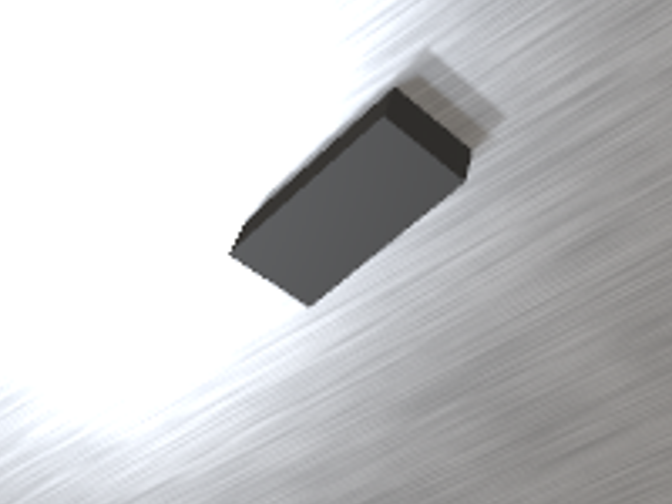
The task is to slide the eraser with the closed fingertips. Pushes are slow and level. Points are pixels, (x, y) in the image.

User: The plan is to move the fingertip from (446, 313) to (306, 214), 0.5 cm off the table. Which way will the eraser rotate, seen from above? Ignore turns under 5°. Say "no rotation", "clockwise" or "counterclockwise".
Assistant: clockwise
